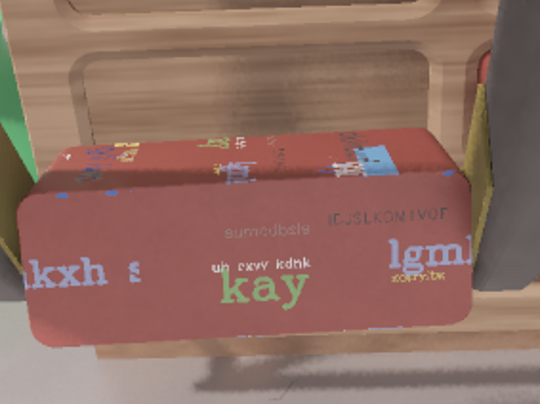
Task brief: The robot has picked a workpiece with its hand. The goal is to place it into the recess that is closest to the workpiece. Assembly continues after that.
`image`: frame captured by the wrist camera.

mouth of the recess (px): (257, 114)
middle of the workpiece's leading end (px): (249, 204)
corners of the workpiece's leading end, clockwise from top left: (53, 147), (437, 125), (438, 258), (68, 279)
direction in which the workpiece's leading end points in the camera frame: [-0.02, -0.29, 0.96]
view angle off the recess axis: 32°
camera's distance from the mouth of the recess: 19.1 cm
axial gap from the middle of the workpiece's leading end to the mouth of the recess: 27.0 mm
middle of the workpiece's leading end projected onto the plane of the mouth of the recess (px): (256, 108)
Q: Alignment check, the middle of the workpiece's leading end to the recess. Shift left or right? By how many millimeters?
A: right, 0.2 mm
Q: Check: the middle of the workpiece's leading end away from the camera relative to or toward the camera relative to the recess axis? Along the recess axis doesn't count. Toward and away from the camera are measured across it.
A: toward
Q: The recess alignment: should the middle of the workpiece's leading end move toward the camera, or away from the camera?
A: away
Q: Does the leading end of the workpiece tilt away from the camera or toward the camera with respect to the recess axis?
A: away
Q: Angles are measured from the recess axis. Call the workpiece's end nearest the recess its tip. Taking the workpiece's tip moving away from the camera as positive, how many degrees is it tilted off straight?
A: 22°
